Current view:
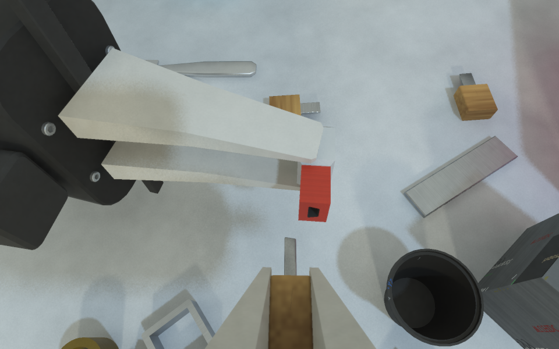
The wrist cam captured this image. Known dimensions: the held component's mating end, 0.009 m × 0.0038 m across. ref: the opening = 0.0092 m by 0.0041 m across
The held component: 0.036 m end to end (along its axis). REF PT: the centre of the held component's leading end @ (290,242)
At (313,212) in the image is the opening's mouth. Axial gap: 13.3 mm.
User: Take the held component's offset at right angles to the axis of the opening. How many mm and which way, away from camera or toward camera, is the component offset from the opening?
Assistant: 4 mm toward the camera.
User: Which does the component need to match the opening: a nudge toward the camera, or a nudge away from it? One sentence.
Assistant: It needs a nudge away from the camera.
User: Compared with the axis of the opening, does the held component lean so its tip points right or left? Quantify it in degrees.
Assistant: Left, 4.0°
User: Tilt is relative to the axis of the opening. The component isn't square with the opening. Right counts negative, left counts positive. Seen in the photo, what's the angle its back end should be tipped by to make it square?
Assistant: 4.0°
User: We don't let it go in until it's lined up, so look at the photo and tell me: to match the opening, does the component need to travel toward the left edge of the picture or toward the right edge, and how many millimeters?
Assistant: Toward the right edge, 7 mm
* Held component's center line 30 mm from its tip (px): (290,342)
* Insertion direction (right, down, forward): [0.08, -0.85, 0.52]
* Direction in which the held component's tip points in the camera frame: [0.02, -0.82, 0.58]
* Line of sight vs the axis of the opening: 65.0°
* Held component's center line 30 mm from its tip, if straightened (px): (283,342)
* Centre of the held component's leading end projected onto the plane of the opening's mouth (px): (292,206)
